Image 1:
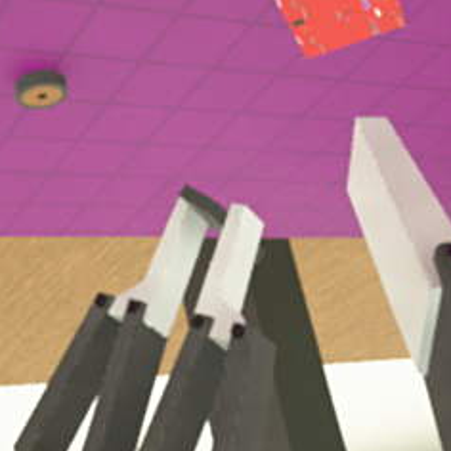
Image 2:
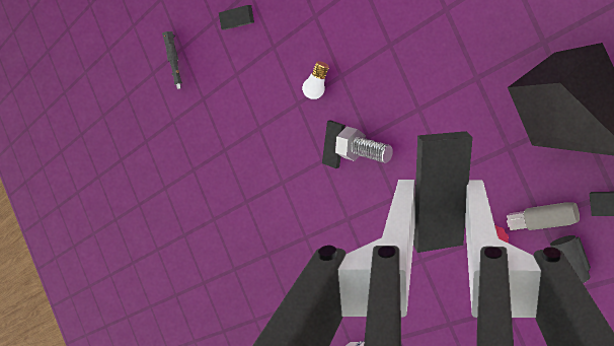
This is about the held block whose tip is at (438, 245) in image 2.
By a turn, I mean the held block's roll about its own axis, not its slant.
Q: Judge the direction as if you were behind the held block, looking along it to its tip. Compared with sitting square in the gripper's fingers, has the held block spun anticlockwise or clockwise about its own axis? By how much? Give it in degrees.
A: 20° anticlockwise

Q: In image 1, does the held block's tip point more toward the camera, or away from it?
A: Toward

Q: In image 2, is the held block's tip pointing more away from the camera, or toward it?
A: Away
